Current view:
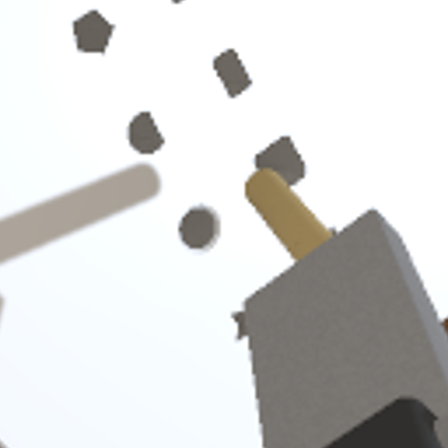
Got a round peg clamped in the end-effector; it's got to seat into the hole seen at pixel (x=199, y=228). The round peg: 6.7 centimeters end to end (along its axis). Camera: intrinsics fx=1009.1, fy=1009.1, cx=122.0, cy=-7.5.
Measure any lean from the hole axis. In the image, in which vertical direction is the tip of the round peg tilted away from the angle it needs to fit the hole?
Up
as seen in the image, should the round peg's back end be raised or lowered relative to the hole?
it should be raised.
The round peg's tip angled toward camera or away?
away
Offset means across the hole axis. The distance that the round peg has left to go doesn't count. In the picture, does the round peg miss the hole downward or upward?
It misses upward in the picture.
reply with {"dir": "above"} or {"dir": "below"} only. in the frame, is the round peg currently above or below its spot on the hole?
{"dir": "above"}
